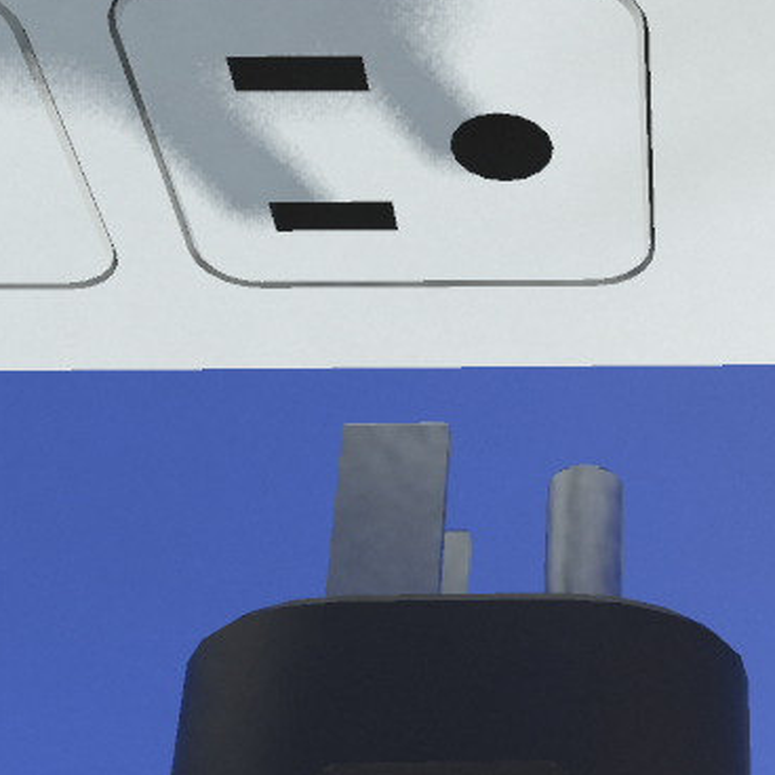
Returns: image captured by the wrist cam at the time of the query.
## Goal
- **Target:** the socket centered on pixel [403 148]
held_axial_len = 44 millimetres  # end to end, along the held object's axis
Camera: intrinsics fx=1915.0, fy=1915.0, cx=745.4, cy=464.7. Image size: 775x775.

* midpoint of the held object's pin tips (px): (492, 481)
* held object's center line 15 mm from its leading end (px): (481, 697)
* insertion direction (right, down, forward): [-0.03, -0.85, 0.53]
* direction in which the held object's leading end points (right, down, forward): [-0.03, -0.85, 0.53]
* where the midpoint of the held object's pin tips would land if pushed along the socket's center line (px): (501, 306)
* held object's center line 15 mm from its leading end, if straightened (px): (481, 698)
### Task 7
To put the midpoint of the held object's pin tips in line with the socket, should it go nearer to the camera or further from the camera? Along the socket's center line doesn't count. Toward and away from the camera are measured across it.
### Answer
nearer
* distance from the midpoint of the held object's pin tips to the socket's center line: 16.5 mm
